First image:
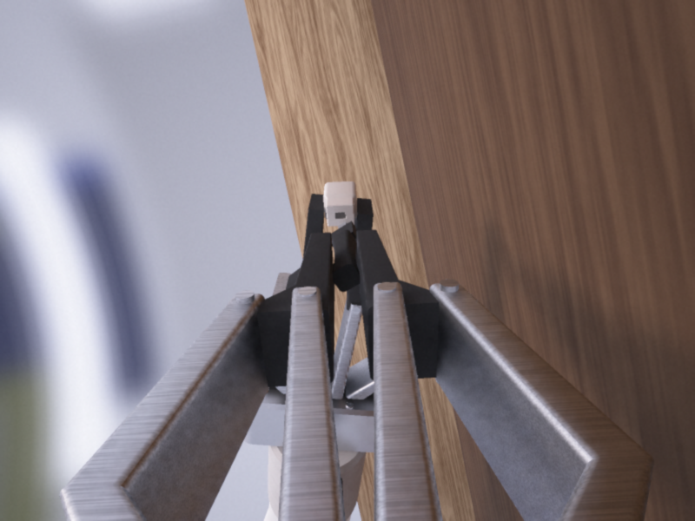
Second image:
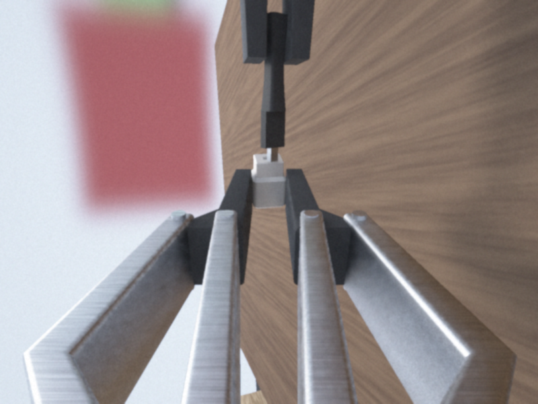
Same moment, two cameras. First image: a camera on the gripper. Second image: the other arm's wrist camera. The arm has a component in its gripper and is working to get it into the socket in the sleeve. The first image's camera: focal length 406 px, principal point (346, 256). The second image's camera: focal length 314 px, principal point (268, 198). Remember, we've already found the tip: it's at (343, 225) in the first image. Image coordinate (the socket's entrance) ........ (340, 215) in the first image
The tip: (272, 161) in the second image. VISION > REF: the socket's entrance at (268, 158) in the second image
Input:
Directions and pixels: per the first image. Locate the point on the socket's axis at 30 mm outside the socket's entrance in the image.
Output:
(339, 251)
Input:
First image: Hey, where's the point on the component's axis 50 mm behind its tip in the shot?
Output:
(345, 268)
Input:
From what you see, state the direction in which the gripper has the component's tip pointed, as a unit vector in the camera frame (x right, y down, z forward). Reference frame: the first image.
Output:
[-0.02, -0.37, 0.93]
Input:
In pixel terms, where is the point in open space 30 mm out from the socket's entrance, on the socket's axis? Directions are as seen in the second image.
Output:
(269, 91)
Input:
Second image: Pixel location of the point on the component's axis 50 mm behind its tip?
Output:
(274, 38)
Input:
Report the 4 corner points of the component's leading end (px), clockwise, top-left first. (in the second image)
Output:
(267, 161), (274, 160), (278, 161), (270, 162)
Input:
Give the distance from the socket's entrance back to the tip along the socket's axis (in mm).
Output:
0.6 mm
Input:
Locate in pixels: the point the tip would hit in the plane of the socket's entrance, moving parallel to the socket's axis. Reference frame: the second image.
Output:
(272, 162)
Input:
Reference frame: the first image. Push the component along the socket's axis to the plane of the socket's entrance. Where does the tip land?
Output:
(343, 225)
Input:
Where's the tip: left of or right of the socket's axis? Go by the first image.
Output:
Right
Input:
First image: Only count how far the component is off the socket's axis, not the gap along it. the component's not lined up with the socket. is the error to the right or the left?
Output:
to the right
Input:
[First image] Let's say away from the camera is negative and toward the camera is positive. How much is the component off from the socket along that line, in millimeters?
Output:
-5.1 mm
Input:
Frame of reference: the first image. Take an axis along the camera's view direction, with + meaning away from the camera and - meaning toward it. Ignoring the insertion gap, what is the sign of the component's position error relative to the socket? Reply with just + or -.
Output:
+
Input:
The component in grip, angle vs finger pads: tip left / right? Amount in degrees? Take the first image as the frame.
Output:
0°
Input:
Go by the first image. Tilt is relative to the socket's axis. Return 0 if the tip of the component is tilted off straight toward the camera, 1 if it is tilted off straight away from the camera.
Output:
1
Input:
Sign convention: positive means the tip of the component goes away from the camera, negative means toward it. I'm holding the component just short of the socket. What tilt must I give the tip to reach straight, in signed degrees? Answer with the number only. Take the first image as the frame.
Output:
-13
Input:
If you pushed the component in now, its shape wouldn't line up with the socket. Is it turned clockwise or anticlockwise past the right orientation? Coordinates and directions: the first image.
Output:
It's turned anticlockwise past it.
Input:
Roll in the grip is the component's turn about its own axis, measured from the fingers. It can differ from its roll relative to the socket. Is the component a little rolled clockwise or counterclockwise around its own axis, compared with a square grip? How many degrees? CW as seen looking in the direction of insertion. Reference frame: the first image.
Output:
Can't tell exactly from this view: somewhere between 18° counterclockwise and 48° counterclockwise. I'd look again from closer, or from another side.
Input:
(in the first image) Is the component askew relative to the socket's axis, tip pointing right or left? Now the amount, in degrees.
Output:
Left, 1°
